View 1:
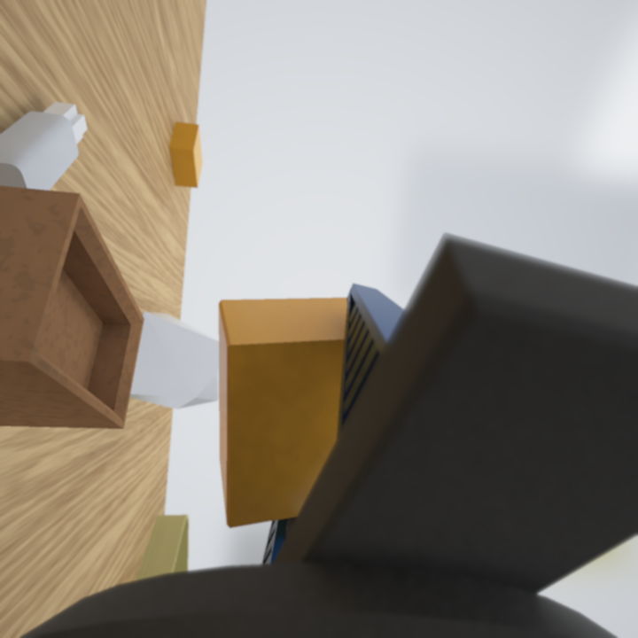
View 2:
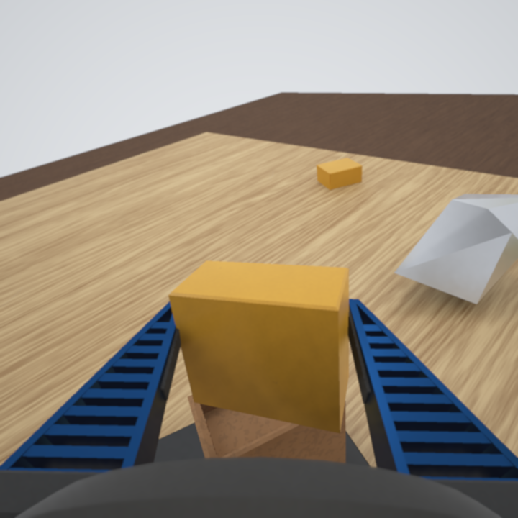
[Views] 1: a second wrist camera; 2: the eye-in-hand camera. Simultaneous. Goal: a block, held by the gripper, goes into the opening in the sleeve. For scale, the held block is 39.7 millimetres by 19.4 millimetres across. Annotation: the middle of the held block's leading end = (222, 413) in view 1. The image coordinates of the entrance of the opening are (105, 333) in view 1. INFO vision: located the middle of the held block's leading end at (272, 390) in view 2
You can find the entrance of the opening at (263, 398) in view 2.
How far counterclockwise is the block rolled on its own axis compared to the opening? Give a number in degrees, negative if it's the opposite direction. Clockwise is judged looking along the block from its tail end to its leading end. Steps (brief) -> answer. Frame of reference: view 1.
Across its leading end, its midline runs from (222, 322) to (222, 488)
Matched to the opening, that would run from (229, 385) to (218, 431)
So it's rolled about 42° clockwise
Final answer: -42
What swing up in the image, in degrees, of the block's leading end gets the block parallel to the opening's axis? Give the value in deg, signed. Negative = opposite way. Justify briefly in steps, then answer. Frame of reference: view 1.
Leading end at (222, 413)
20 mm back along its center line: (321, 403)
If it were straight, that would be at (324, 416)
The difference has a component of 11.4 px up in the image
At about 5.0 px/mm, that's 11.4 / 5.0 = 2.3 mm
Its tail end leans asin(2.3 / 20) = 7° that way, so its leading end points down in the image
Final answer: 7
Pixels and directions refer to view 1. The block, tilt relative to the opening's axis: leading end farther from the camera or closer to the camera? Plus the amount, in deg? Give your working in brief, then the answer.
If it were straight, the block would be seen about 86° from end-on
It's seen about 94° from end-on
Its tail end leans 94 - 86 = 8° farther from the camera, so its leading end points closer to the camera
Final answer: 8 degrees closer
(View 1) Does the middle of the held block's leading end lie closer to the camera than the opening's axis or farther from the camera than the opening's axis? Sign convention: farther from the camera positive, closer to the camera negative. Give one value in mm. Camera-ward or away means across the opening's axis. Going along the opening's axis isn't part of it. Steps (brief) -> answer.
View 1: leading end at (222, 413), opening at (105, 333)
View 2: leading end at (272, 390), opening at (263, 398)
Let g be the gap along the axis, d the offset away from view 1's camera, and s the offset downward in view 1
s ≈ 14.7 mm
In view 1 it looks 21.3 mm out along the axis: 0.95 g + 0.31 d - 0.03 s = 21.3
In view 2 it looks 3.1 mm across the axis (right is positive): 0.86 d + 0.5 s = 3.1
Solving: g = 24.5 mm, d = -4.9 mm
Final answer: -4.9
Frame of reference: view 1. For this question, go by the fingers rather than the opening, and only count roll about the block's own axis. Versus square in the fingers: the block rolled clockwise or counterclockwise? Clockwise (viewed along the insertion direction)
Clockwise
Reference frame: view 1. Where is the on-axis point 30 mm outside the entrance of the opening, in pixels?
(255, 341)
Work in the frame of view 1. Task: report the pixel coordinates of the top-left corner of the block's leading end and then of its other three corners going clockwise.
(218, 303), (226, 346), (226, 524), (219, 458)
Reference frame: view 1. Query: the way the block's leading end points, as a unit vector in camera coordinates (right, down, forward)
[-0.96, 0.03, -0.29]
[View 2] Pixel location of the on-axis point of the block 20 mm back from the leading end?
(265, 331)
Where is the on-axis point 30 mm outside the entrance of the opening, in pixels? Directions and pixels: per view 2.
(250, 340)
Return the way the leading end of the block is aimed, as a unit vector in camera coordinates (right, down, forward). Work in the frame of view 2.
[0.10, 0.91, 0.39]
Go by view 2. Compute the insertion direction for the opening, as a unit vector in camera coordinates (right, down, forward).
[0.14, 0.83, 0.55]
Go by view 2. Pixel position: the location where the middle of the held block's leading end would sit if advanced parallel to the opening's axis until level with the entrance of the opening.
(281, 437)
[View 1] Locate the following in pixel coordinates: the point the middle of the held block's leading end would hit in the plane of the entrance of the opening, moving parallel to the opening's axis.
(87, 409)
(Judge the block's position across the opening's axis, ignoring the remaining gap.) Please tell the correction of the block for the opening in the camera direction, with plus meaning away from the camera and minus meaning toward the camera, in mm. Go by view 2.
+15.2 mm
